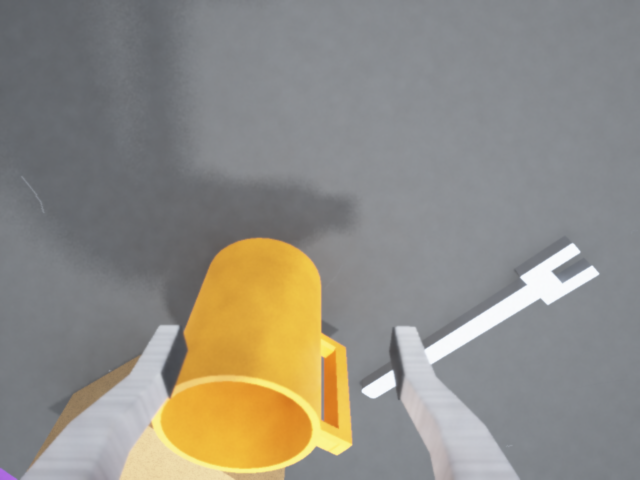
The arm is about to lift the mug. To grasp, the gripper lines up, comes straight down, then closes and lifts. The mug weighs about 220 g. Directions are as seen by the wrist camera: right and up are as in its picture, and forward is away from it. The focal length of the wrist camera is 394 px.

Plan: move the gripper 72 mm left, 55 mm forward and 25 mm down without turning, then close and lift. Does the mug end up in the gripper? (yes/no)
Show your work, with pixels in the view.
Open fingertips: (71, 362) and (215, 363)
Their height above the table: 79 mm
Way in: clear.
The fingers overlap it by 22 mm from their tips.
Width at the pads: 5 mm
Once gripped, the pads press on it head-on.
Weight: about 220 g
Center of mass: (264, 340), 41 mm horizontally from the middle of where it's gripped
The pads can hold that.
Answer: yes
